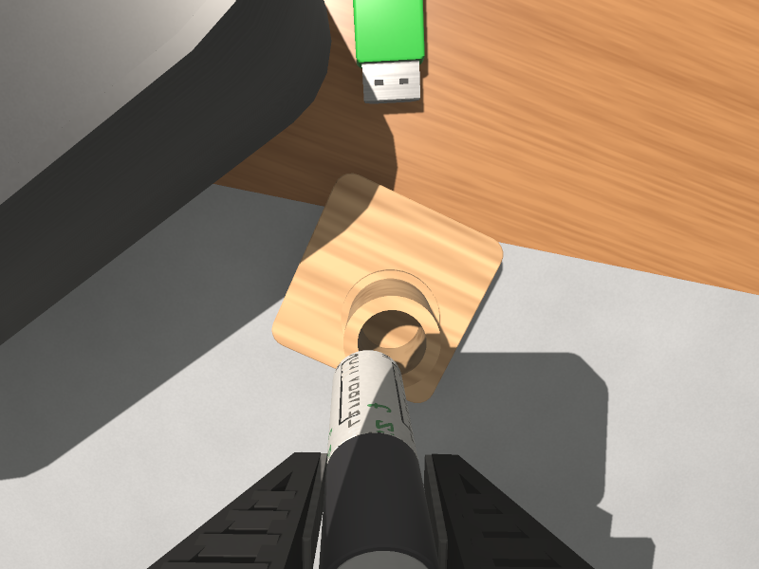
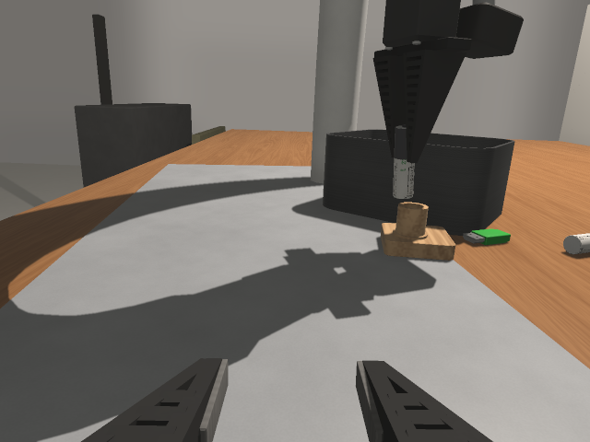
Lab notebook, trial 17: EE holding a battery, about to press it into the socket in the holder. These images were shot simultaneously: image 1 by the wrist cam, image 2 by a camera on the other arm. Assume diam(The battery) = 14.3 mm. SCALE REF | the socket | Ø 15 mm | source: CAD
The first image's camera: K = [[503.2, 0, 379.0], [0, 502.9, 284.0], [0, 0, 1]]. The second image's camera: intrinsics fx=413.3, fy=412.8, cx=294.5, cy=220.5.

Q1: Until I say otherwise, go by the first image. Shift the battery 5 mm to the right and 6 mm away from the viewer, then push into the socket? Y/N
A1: No. That move goes the wrong way. Tilt the battery's rear end 3 degrees to the left and 6 degrees toward the viewer, pivoting on its tip. Move the battery 5 mm to the right and 6 mm toward the viewer. Then guide it straight in.
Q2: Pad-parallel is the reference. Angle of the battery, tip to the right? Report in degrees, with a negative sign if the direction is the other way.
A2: -3
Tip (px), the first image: (367, 380)
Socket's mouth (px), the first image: (392, 343)
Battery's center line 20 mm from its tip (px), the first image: (371, 438)
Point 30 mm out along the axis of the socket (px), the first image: (396, 402)
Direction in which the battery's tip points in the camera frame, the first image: [-0.05, -0.30, 0.95]
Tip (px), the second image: (402, 196)
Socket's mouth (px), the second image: (413, 205)
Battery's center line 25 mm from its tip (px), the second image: (404, 162)
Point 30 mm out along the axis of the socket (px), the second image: (418, 164)
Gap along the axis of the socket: 6 mm
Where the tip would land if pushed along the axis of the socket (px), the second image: (401, 204)
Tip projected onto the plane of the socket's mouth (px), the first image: (368, 370)
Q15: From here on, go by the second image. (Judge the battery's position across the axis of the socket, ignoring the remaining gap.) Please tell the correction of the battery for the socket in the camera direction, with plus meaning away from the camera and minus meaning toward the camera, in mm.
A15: -1 mm
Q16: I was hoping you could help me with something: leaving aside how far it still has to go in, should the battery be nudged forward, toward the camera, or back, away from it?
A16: forward
